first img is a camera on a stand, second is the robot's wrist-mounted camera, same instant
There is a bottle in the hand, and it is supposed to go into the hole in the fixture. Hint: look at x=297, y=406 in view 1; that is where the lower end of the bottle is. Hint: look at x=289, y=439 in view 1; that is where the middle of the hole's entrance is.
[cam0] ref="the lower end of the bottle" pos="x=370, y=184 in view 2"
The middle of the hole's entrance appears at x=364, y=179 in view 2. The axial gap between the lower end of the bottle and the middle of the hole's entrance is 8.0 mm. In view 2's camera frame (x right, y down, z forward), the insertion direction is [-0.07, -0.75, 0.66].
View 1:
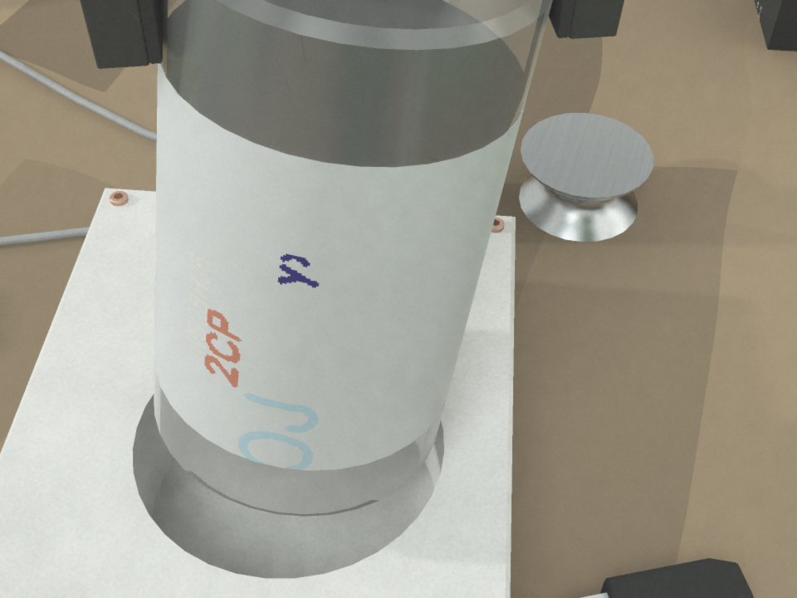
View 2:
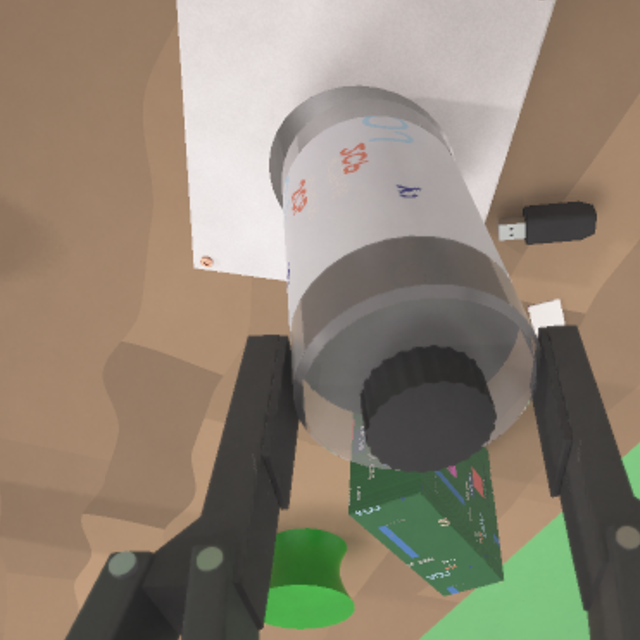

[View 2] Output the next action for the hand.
Tilt the bottle's tail end 7.7 deg to the left and 4.7 deg away from the viewer, pivoting on its leading end. Shift the bottle 2.9 mm away from the viewer. Then slide it straight in.
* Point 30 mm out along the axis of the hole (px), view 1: x=282, y=350
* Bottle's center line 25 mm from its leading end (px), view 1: x=309, y=323
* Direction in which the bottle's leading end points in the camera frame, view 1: [-0.15, 0.74, 0.66]
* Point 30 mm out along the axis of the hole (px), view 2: x=362, y=226
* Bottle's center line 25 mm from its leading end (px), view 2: x=379, y=220
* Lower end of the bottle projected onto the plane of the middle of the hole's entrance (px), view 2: x=370, y=172
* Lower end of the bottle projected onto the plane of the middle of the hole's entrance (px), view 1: x=299, y=428
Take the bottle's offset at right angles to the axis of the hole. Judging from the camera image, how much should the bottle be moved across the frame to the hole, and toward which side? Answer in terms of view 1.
2.4 mm toward the left
